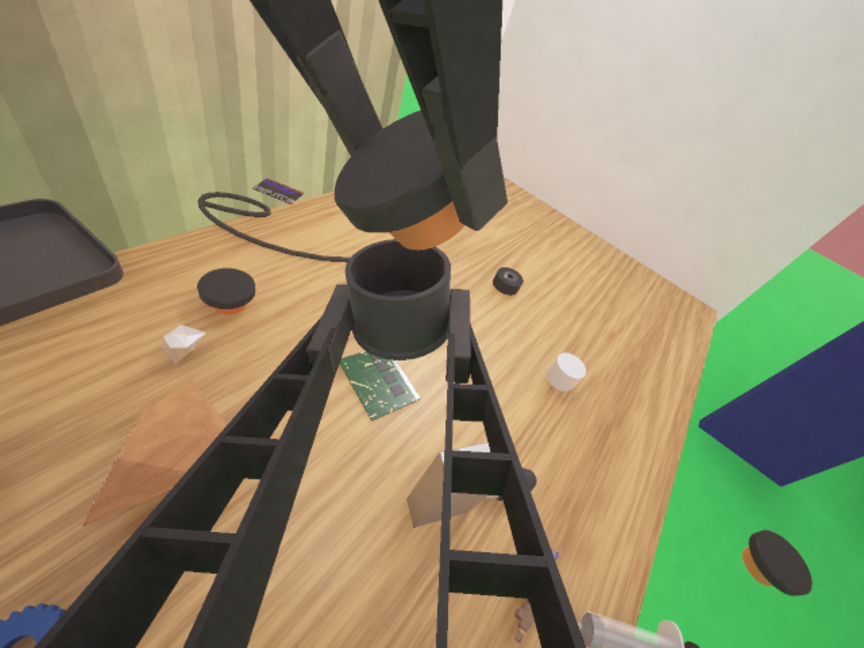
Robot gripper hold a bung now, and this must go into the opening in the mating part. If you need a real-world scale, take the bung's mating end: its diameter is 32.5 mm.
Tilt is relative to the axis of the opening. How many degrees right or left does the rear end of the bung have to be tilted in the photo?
26° right.
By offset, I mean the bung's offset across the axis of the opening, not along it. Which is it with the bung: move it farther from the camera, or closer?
Move it closer to the camera, 5.3 mm.
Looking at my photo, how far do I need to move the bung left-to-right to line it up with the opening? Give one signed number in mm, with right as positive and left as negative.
-12.7 mm
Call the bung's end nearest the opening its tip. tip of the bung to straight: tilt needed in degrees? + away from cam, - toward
-8°
